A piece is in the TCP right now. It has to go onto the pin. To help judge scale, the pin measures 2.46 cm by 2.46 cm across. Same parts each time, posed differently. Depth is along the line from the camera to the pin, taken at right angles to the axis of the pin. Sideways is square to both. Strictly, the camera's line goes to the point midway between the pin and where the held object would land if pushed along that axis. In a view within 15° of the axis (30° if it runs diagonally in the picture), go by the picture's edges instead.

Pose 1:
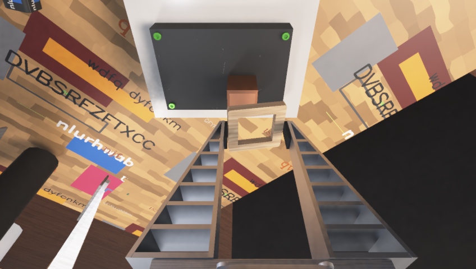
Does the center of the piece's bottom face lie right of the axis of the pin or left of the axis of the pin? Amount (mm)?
Right, 8.5 mm
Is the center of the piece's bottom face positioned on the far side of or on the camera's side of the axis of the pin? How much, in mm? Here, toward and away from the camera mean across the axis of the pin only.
Camera's side, 2.1 mm
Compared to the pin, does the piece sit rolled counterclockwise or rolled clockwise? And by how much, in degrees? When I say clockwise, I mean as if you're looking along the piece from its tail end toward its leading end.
0°
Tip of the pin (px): x=242, y=104

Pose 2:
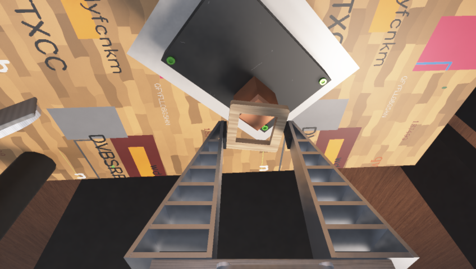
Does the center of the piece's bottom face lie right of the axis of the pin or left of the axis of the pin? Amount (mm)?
Left, 3.2 mm
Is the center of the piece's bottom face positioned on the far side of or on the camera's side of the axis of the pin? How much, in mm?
Camera's side, 0.7 mm
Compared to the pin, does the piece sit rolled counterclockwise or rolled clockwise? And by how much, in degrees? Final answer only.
Counterclockwise, 36°
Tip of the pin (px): x=258, y=115

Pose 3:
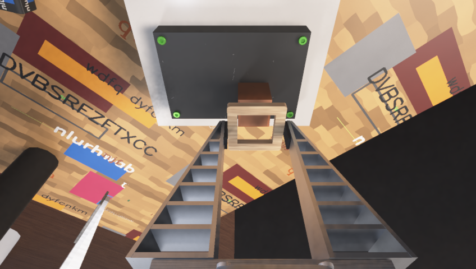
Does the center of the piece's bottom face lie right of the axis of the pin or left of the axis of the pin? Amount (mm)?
0.0 mm
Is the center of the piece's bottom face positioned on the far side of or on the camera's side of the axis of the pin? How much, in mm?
0.0 mm
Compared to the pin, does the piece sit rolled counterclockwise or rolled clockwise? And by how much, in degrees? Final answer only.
0°
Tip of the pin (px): x=254, y=115

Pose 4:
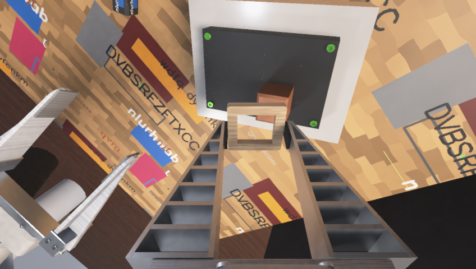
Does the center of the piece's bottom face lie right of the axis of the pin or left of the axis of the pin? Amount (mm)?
Left, 4.2 mm
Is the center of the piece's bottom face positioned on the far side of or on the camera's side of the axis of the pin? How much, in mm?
Far side, 1.9 mm
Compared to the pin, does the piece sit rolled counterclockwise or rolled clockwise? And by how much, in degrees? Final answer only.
0°
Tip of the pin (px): x=270, y=110

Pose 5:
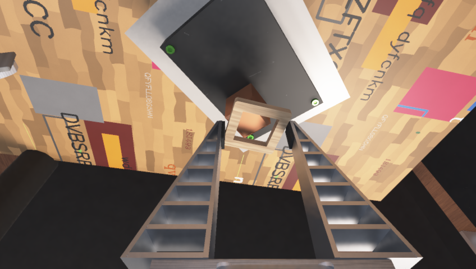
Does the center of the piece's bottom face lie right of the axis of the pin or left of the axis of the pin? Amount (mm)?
Right, 4.9 mm
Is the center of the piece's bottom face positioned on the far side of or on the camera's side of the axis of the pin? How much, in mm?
Camera's side, 1.4 mm
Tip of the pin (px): x=248, y=122

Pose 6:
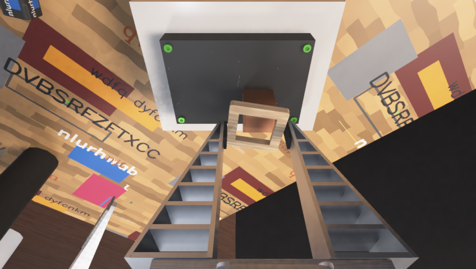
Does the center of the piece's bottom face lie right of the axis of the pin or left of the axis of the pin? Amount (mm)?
Left, 3.0 mm
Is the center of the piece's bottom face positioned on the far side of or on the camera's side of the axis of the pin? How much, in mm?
Camera's side, 5.8 mm
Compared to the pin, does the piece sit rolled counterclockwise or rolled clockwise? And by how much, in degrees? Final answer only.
Clockwise, 6°
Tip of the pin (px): x=259, y=121

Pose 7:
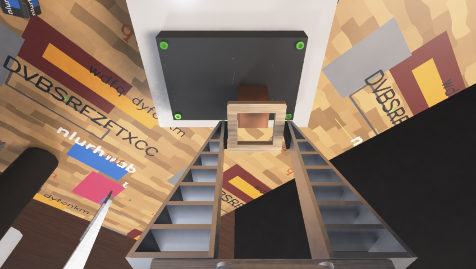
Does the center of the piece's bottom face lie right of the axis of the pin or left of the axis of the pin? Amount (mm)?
Right, 0.8 mm
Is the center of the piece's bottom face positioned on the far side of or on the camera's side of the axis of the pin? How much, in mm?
Camera's side, 4.5 mm
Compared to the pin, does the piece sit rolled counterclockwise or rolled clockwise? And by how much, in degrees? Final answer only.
0°
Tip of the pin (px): x=253, y=117

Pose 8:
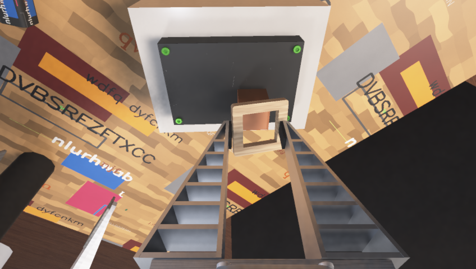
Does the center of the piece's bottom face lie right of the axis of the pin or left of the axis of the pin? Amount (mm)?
Right, 1.9 mm
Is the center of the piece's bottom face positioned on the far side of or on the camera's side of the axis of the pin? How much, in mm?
Camera's side, 7.8 mm
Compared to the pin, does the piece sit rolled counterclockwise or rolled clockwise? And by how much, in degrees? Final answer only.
0°
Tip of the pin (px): x=254, y=119
